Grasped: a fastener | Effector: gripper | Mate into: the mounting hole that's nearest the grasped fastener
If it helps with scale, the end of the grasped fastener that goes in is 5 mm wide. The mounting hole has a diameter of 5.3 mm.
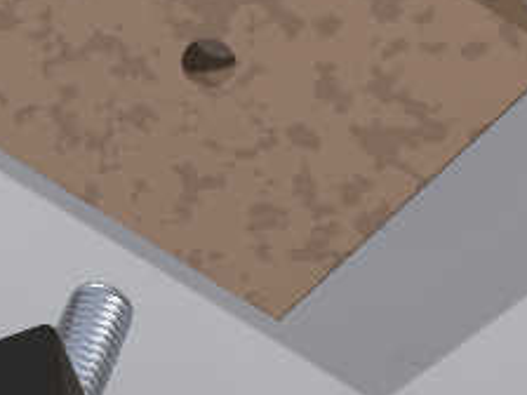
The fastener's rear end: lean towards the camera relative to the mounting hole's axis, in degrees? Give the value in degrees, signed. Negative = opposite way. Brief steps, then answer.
If it were straight, the fastener would be seen about 44° from end-on
It's seen about 44° from end-on
Its rear end leans 44 - 44 = 0°
=> 0
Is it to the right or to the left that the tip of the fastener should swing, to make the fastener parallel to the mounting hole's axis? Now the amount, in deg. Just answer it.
0°
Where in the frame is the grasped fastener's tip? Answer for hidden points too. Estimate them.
x=101, y=306
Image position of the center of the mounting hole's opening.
x=208, y=62
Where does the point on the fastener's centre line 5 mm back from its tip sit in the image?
x=82, y=350
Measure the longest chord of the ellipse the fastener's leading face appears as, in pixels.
65 px
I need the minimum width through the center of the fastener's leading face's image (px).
46 px
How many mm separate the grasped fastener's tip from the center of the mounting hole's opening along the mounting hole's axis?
37.8 mm
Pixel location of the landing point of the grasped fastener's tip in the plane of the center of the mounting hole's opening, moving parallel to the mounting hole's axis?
x=207, y=62
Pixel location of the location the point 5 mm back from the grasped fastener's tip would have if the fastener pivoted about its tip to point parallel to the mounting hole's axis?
x=82, y=350
